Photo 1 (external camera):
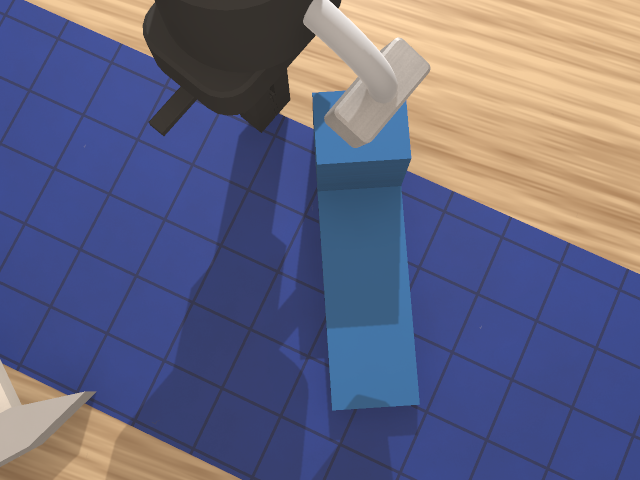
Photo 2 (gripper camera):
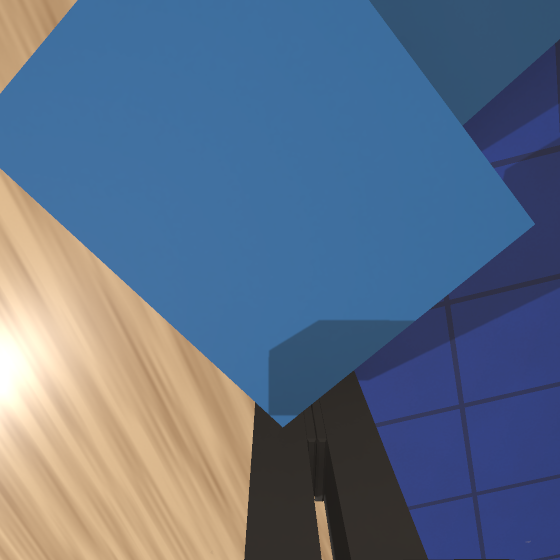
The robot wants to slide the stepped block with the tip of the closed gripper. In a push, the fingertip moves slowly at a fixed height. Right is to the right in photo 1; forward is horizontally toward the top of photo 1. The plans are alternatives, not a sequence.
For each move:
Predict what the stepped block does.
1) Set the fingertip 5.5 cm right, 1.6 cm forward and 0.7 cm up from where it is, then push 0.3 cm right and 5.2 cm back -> It slides along with almost no turn.
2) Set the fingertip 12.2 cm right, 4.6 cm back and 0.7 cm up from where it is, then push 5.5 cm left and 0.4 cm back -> It slides, and turns counterclockwise by about 15° (seen from above).
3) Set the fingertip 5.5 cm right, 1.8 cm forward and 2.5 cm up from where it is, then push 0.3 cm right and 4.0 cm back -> It slides along with almost no turn.
